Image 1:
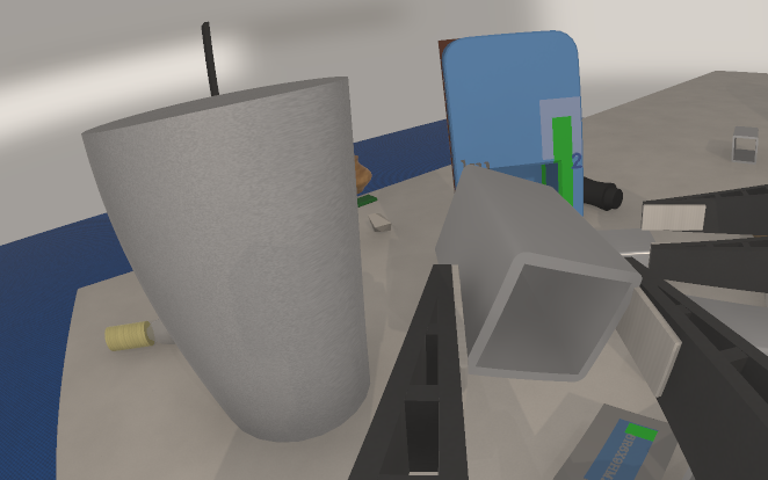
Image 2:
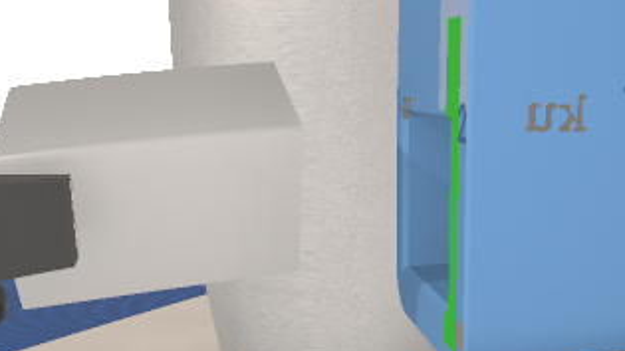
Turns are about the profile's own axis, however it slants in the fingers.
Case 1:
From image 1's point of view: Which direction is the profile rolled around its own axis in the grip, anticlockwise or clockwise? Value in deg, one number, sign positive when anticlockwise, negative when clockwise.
-18
